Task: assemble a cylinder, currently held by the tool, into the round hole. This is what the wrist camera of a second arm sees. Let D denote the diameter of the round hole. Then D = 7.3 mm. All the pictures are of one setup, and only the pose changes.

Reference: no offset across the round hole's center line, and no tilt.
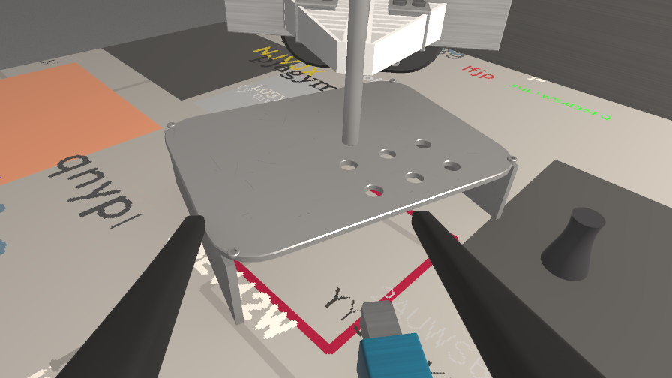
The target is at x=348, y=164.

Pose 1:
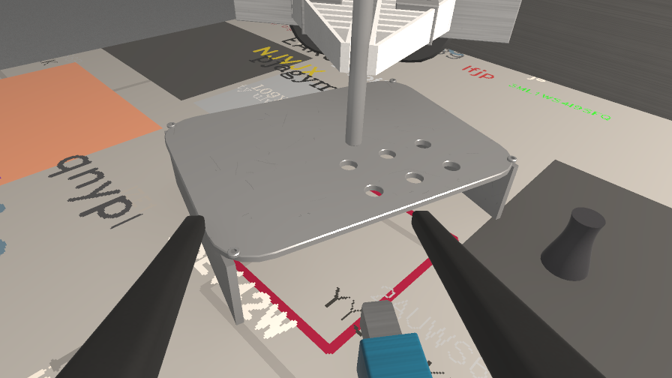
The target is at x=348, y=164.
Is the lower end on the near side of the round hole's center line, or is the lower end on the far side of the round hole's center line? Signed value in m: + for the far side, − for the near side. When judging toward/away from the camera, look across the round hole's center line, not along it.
0.0006
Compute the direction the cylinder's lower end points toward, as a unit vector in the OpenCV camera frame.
[-0.04, 0.79, 0.61]

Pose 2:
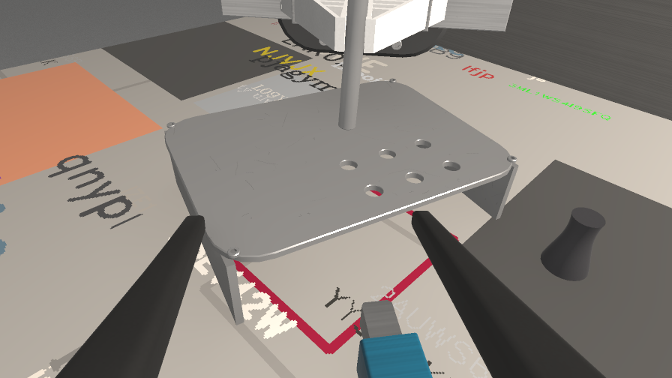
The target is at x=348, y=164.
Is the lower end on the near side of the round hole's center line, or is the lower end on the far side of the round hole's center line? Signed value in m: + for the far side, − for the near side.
-0.0033
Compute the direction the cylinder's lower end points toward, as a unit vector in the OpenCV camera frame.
[-0.07, 0.79, 0.61]

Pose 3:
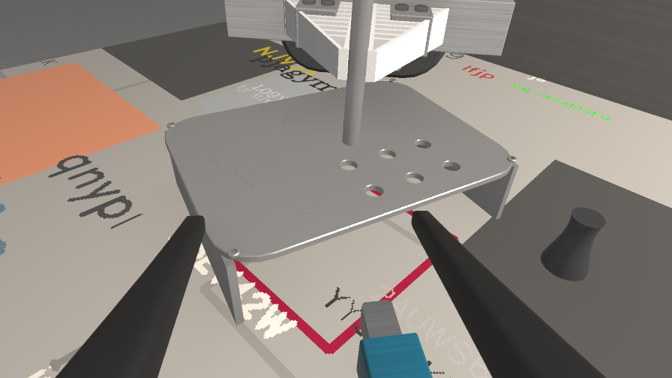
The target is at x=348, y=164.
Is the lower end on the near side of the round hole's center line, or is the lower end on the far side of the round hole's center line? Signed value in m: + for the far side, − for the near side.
0.0014
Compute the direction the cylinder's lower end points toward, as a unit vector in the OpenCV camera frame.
[-0.05, 0.71, 0.70]

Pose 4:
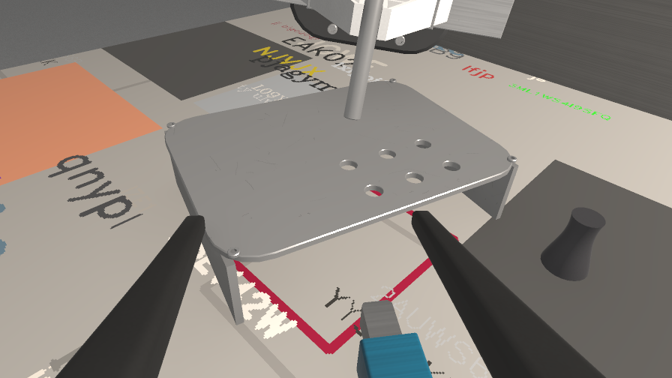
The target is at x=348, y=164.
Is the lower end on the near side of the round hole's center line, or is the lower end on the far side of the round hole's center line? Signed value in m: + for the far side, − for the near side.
0.0013
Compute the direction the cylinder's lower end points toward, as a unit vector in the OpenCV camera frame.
[-0.17, 0.91, 0.37]

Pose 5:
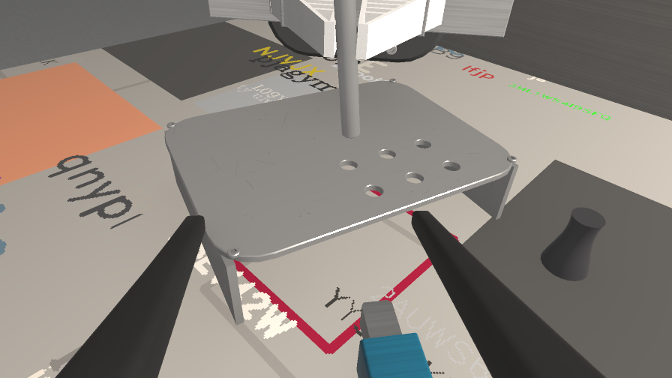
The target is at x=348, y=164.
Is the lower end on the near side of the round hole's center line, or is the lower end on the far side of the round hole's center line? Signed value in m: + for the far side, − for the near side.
-0.0114
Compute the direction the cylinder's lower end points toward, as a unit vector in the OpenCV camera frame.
[0.06, 0.78, 0.63]

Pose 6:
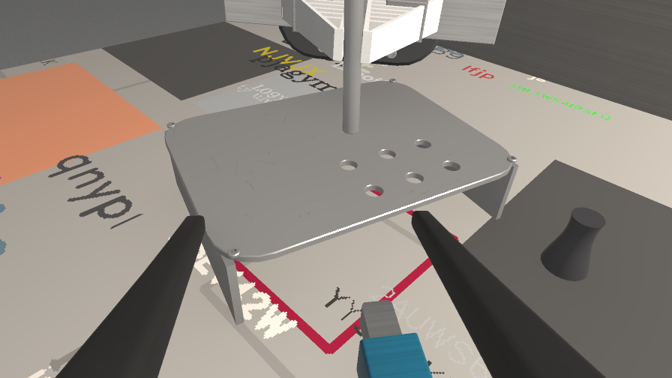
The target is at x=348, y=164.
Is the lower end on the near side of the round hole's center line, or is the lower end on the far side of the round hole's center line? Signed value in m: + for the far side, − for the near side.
0.0041
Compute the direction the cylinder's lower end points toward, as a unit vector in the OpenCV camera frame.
[0.00, 0.79, 0.62]

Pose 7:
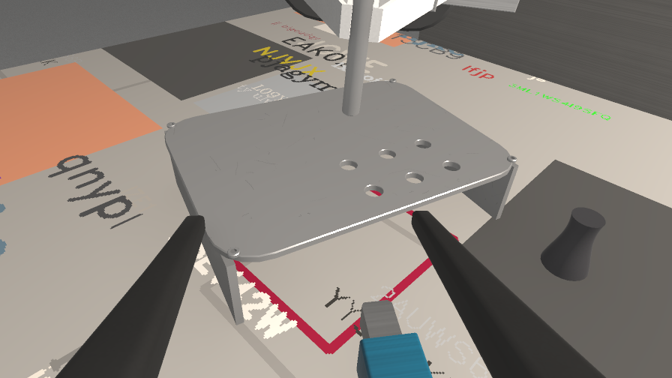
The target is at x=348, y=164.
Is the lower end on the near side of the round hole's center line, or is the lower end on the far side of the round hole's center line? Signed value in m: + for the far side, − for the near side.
-0.0024
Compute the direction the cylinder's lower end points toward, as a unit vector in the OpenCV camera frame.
[-0.07, 0.70, 0.71]
